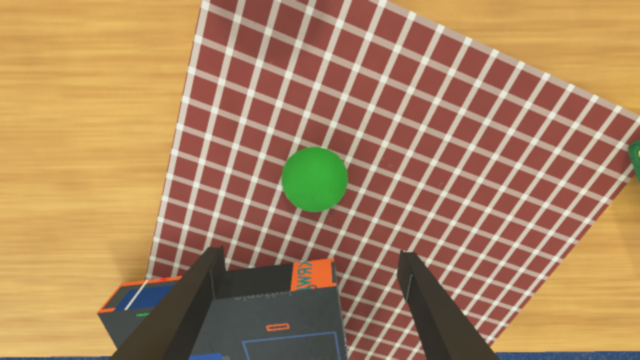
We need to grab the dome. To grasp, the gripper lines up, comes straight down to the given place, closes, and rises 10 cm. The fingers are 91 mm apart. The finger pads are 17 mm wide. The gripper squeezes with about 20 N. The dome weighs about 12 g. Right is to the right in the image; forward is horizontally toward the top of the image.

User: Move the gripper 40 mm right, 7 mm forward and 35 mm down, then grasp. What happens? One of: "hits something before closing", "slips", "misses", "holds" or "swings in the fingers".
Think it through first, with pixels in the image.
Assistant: Open fingertips: (303, 214) and (449, 218)
Their height above the table: 12 mm
Way in: a finger hits the dome at (302, 205).
Answer: hits something before closing

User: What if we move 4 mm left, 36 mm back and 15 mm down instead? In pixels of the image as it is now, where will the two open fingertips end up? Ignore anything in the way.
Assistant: (232, 291) and (380, 294)

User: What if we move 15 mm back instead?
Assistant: (228, 281) and (395, 285)

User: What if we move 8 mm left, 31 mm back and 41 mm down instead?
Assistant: (235, 258) and (367, 261)

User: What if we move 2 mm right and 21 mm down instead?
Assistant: (237, 236) and (392, 240)

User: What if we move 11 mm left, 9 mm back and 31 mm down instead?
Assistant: (223, 239) and (368, 243)

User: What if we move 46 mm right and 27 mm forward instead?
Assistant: (313, 213) and (497, 217)
